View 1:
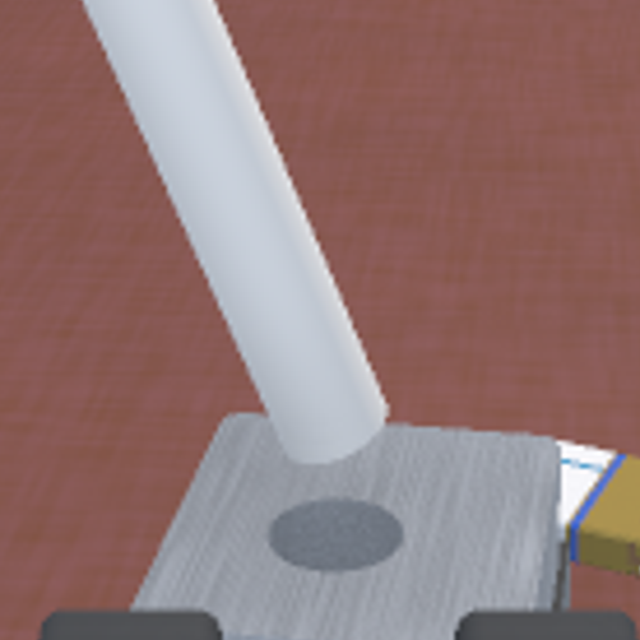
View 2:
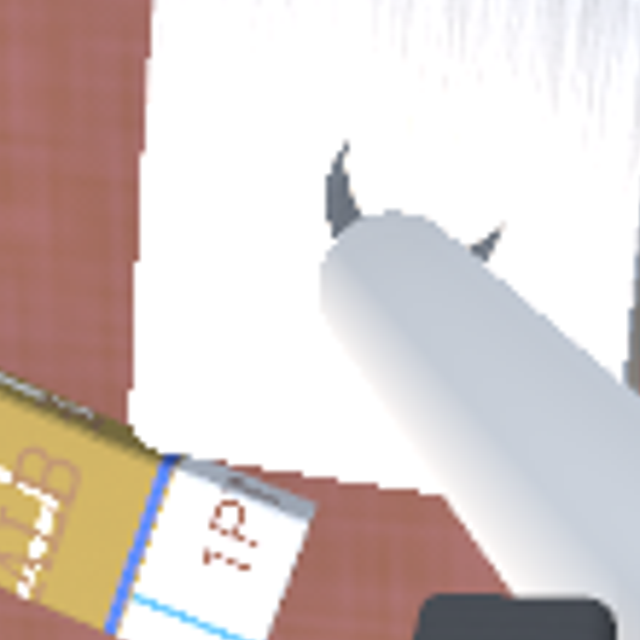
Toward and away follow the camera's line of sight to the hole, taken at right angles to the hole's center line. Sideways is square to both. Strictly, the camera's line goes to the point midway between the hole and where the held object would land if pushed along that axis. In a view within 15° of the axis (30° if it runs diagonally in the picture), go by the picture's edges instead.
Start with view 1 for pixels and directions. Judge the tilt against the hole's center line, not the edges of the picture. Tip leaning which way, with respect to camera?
Away from the camera.
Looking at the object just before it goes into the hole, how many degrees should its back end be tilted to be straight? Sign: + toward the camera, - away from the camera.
-7°
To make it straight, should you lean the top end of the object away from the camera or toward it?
away
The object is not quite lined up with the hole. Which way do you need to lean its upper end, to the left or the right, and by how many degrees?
To the right, 20°
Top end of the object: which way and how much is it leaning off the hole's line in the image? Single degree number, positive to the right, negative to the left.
-20°
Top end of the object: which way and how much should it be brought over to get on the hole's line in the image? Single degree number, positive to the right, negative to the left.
20°
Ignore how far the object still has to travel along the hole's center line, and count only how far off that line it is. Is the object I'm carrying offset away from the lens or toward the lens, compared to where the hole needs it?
It's offset away from the lens.
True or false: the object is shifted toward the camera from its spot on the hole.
False
